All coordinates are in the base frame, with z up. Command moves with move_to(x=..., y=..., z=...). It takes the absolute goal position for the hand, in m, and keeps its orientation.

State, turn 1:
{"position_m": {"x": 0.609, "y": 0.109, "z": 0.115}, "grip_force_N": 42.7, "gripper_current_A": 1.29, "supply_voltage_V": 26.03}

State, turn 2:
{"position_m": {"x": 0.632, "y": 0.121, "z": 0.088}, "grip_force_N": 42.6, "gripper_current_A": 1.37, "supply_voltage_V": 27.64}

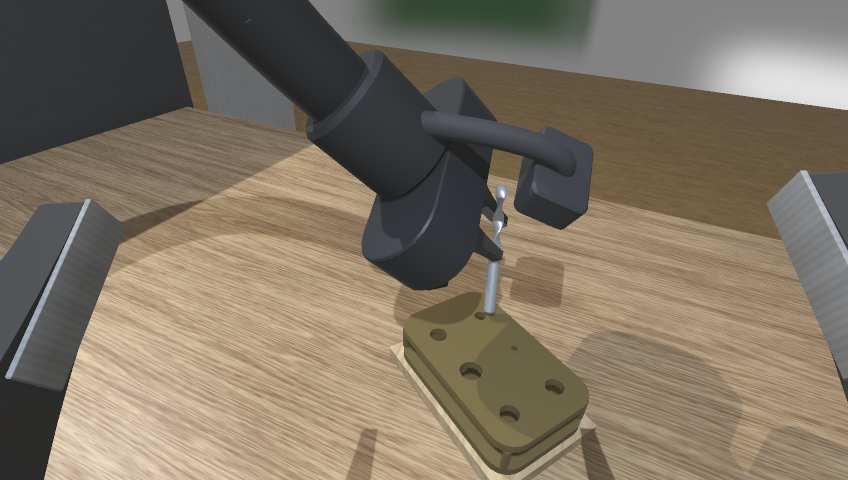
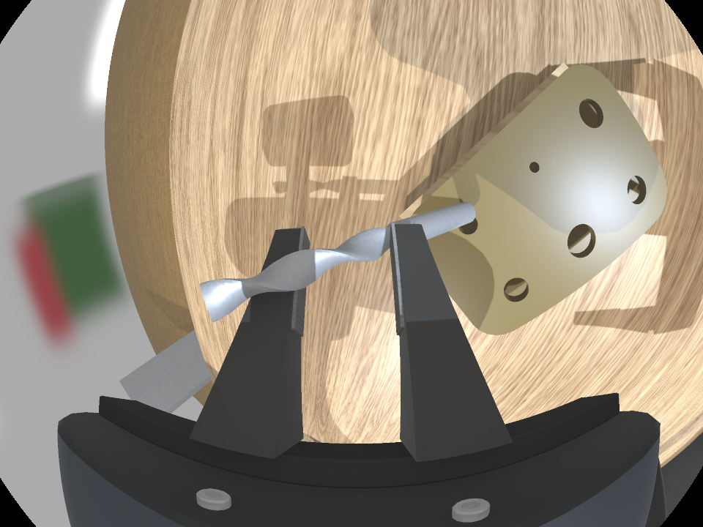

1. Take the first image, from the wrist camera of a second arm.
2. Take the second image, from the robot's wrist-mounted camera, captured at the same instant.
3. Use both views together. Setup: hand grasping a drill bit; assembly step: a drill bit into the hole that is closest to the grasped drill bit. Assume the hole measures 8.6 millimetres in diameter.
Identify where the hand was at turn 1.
{"x": 0.609, "y": 0.109, "z": 0.115}
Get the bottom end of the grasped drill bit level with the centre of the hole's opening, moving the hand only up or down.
move_to(x=0.632, y=0.121, z=0.084)
